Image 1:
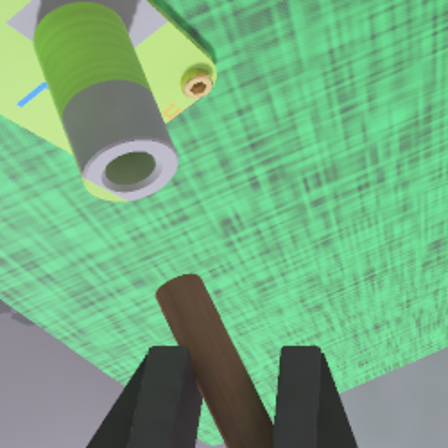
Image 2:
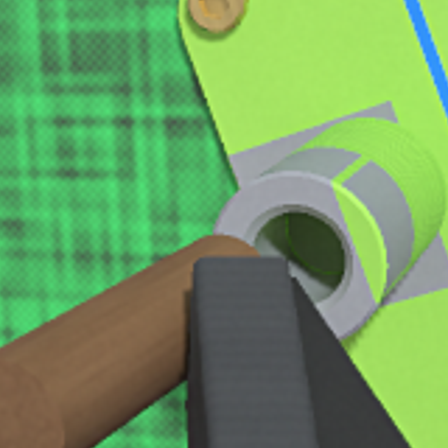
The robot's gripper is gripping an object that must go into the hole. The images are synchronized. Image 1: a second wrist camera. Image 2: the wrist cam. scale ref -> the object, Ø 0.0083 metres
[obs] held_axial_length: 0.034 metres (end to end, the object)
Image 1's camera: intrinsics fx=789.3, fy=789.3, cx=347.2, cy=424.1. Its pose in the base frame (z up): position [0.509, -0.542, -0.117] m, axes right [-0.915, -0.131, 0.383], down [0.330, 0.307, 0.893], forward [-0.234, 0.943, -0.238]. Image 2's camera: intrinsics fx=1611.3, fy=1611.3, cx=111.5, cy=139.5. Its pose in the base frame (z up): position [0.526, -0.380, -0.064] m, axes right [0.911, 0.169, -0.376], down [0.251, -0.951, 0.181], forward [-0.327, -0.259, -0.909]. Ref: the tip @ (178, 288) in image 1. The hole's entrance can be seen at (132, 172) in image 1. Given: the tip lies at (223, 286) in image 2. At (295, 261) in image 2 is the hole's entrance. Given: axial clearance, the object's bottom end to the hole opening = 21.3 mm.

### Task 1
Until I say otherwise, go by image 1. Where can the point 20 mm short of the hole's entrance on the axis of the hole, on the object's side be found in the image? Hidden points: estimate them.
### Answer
(171, 272)

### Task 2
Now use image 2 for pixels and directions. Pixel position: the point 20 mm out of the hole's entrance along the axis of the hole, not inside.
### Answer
(226, 324)

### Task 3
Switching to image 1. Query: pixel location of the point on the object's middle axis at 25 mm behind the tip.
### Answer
(241, 418)

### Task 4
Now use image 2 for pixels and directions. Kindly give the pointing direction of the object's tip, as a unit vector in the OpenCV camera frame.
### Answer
[0.44, -0.16, 0.88]

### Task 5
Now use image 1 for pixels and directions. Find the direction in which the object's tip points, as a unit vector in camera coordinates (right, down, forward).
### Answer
[-0.45, -0.87, 0.22]

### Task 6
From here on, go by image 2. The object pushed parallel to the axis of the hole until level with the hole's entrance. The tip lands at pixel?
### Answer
(297, 223)

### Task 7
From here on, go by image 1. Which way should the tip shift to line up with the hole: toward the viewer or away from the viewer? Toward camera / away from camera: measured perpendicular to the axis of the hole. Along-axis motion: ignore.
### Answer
toward

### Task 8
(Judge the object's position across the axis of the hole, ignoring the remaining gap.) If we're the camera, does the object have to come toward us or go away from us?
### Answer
toward us

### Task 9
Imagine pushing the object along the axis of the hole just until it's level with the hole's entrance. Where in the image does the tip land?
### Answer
(137, 183)

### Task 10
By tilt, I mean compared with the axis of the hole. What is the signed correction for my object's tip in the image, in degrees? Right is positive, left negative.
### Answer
4°

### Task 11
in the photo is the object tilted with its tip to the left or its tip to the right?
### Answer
left

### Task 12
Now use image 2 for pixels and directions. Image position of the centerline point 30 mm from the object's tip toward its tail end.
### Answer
(36, 405)
